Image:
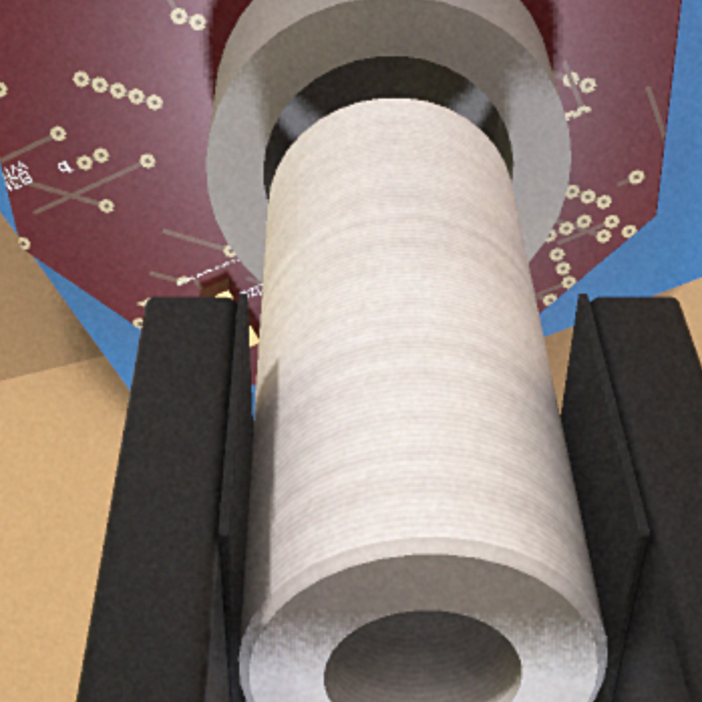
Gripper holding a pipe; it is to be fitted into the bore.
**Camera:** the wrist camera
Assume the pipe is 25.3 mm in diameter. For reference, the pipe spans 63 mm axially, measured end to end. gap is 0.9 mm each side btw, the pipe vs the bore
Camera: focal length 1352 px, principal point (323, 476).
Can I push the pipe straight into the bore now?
Yes. It's lined up and straight, so guide it straight in.

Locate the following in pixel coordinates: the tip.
(390, 212)

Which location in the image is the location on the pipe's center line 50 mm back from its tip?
(413, 550)

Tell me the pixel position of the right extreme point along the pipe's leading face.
(513, 202)

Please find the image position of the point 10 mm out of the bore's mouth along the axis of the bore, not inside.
(391, 223)

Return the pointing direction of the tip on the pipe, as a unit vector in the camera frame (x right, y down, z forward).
[0.00, -0.66, 0.75]

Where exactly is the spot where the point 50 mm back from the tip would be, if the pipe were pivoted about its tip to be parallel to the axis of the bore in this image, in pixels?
(415, 550)

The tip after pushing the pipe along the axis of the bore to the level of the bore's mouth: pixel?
(387, 173)
